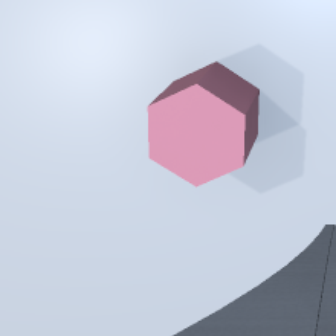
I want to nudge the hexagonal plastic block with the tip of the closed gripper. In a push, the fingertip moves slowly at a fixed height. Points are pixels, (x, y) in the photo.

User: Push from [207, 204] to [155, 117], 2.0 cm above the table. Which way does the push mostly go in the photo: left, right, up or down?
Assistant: up

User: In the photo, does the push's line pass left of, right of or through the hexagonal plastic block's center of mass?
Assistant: Left of it

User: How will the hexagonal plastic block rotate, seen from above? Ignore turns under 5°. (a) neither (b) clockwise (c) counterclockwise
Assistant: b
